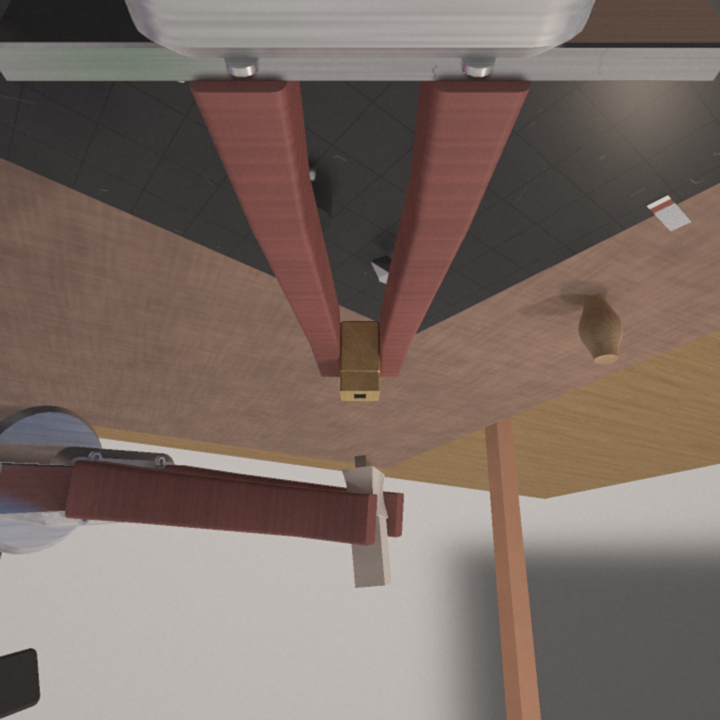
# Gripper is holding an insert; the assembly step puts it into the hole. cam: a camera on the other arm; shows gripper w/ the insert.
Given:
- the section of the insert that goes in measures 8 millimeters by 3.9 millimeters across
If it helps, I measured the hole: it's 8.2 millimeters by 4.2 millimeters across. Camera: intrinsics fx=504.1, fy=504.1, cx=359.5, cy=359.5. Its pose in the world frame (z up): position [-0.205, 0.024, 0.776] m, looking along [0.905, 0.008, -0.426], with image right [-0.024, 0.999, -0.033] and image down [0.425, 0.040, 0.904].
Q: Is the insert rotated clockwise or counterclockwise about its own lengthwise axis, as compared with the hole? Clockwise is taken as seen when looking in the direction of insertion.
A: counterclockwise
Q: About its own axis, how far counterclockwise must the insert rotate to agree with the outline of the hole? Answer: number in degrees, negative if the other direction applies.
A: -13.5
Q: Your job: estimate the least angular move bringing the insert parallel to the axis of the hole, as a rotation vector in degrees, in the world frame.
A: [5, 7, -1]
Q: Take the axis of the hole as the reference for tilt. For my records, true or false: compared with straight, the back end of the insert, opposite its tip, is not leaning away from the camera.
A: True
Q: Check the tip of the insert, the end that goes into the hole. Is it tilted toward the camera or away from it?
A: Away from it
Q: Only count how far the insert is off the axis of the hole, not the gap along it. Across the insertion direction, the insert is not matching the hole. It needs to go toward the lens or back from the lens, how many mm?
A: Toward the lens, 8.0 mm.
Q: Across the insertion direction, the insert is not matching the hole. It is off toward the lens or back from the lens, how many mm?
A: Back from the lens, 8.0 mm.
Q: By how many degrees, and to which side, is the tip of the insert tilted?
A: 4.8° to the left
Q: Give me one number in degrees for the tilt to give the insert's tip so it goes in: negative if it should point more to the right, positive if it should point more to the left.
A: -4.8°
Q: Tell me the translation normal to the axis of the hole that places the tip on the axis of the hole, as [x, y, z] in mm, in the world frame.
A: [-7.8, -1.1, 1.4]
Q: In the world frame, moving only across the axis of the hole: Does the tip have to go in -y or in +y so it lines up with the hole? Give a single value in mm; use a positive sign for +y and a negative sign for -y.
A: -1.1
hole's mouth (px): (359,396)
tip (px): (362,457)
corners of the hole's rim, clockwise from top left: (353,393), (366,393), (366,398), (353,398)
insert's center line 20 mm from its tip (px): (367,518)
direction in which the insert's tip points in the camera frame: [-0.08, -0.92, 0.37]
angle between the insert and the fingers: 102.0°
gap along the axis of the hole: 19.8 mm
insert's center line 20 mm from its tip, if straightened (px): (362,518)
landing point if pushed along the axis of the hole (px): (362,400)
